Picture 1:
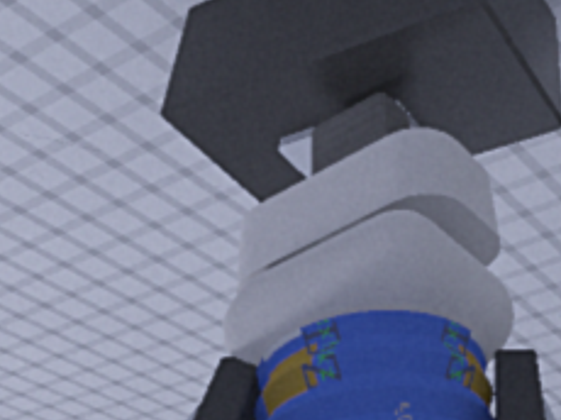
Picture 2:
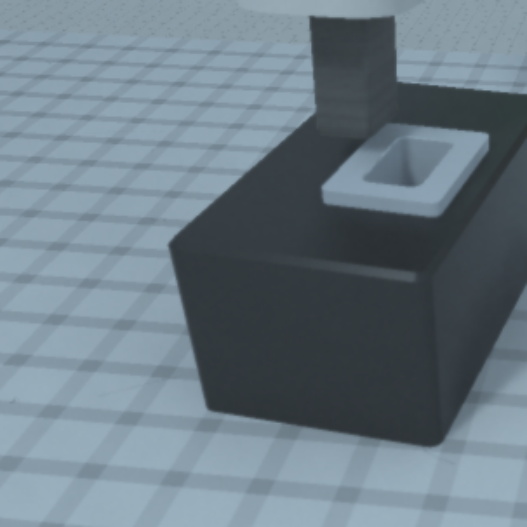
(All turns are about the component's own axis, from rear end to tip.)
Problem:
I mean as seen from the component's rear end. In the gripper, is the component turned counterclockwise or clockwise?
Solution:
Counterclockwise
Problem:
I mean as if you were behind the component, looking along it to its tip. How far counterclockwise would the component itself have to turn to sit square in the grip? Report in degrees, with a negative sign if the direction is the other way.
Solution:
-31
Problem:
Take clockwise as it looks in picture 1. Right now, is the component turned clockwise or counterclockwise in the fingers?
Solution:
Counterclockwise
